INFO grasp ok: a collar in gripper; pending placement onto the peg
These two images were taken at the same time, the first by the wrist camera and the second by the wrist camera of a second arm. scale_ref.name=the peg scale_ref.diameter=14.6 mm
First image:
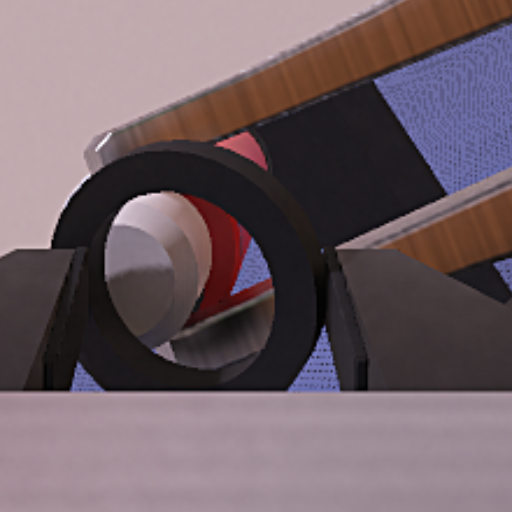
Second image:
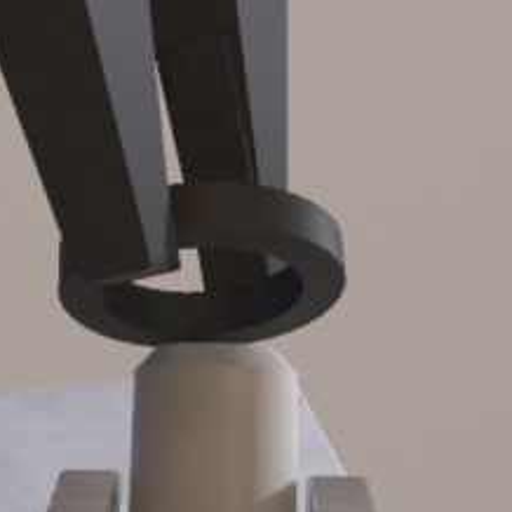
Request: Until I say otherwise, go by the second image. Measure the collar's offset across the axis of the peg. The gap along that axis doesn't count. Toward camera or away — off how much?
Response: 7.4 mm toward the camera.
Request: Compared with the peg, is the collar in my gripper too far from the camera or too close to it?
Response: It's too close to the camera.
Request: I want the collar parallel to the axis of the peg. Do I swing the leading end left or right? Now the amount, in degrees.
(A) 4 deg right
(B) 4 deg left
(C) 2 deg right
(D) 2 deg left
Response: B
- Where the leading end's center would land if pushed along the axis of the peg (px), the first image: [197, 266]
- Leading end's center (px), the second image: [202, 293]
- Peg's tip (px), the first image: [118, 281]
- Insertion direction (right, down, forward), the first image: [0.09, 0.05, 0.99]
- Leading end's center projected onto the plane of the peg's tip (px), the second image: [201, 340]
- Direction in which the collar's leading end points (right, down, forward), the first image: [0.34, -0.13, 0.93]
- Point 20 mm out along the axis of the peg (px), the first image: [77, 330]
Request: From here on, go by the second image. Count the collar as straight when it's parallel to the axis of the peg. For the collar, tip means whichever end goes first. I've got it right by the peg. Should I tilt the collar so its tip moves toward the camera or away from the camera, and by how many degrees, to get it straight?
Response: Tip away from the camera, 18°
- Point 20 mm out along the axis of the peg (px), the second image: [221, 126]
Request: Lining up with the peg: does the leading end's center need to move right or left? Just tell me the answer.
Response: Right
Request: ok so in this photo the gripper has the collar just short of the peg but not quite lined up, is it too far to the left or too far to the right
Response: too far to the left
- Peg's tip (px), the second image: [216, 348]
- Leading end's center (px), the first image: [193, 274]
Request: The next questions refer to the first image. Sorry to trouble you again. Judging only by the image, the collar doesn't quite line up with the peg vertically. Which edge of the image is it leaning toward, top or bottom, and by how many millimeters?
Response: Top, 1.5 mm
